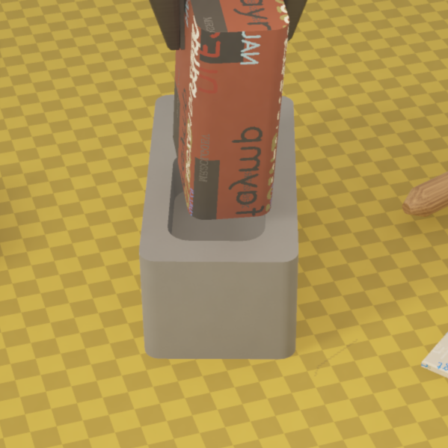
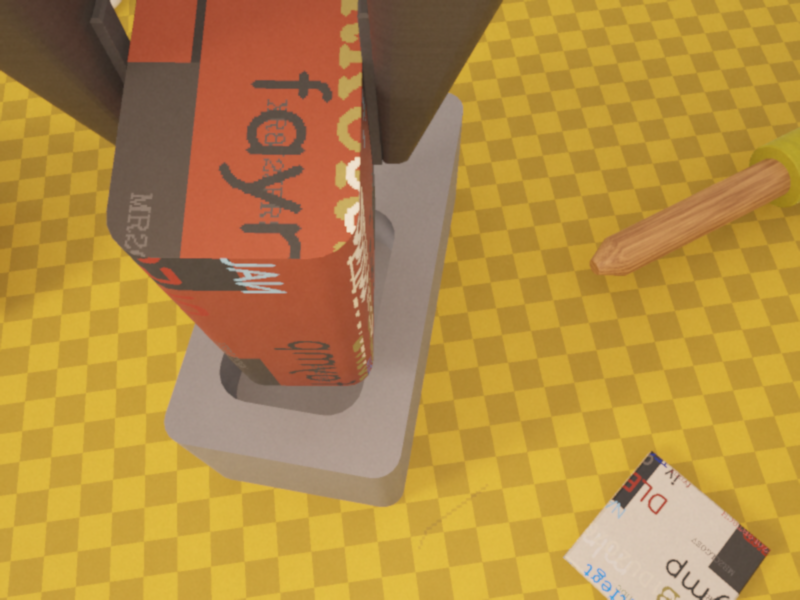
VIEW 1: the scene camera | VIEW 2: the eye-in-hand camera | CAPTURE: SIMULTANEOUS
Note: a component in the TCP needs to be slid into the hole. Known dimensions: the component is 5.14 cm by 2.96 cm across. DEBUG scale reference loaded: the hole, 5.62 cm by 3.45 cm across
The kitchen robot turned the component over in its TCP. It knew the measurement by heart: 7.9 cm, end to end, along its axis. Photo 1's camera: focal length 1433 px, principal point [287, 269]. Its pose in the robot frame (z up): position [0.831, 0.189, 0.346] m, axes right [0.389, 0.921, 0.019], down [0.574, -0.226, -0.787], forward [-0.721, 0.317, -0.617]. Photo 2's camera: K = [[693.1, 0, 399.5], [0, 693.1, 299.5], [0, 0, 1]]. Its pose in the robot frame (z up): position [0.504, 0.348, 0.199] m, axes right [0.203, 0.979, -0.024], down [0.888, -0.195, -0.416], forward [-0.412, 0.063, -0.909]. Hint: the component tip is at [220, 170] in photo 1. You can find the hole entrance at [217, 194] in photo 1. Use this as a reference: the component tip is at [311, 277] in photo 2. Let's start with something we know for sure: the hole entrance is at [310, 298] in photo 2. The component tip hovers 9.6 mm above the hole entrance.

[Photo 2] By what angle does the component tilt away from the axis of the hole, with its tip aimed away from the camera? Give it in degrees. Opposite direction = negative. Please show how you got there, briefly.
Tip at [311, 277]
50 mm back along its center line: [279, 176]
If it were straight, that would be at [269, 145]
The difference has a component of 30.7 px toward the camera
At about 4.88 px/mm, that's 30.7 / 4.88 = 6.3 mm
Its upper end leans asin(6.3 / 50) = 7° that way, so its tip points away from the camera
Final answer: 7

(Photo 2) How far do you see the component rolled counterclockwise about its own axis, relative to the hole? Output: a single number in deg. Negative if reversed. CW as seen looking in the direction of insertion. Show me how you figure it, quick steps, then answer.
Across its tip, its midline runs from [247, 277] to [374, 277]
Matched to the hole, that would run from [249, 266] to [373, 288]
So it's rolled about 10° counterclockwise
Final answer: 10

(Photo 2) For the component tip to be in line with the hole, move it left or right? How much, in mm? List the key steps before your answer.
Tip at [311, 277], hole at [310, 298]
Gap along the axis ≈ 9.6 mm
Pushed straight in, it lands at [316, 294]
Its miss has a component of 7.0 px right
Scale that way ≈ 4.08 px/mm
Offset = 7.0 / 4.08 = 1.7 mm
Final answer: Left, 1.7 mm

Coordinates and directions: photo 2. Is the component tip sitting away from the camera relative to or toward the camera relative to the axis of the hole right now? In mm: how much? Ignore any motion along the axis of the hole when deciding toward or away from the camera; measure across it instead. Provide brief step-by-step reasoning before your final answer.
Photo 2: tip at [311, 277], hole at [310, 298]
Photo 1: tip at [220, 170], hole at [217, 194]
Let g be the gap along the axis, d the offset away from photo 2's camera, and s the offset to the right in photo 2
s ≈ 1.7 mm
In photo 2 it looks 4.8 mm out along the axis: 0.44 g + 0.9 d - 0.01 s = 4.8
In photo 1 it looks 8.6 mm out along the axis: 0.82 g + 0.51 d + 0.27 s = 8.6
Solving: g = 9.5 mm, d = 0.7 mm
Final answer: Away, 0.7 mm
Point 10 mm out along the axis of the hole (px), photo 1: [217, 171]
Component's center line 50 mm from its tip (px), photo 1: [227, 57]
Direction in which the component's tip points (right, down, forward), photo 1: [-0.08, 0.71, 0.70]
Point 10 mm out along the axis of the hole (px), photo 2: [304, 281]
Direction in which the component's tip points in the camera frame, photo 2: [-0.02, 0.30, 0.95]
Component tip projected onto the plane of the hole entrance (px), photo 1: [221, 192]
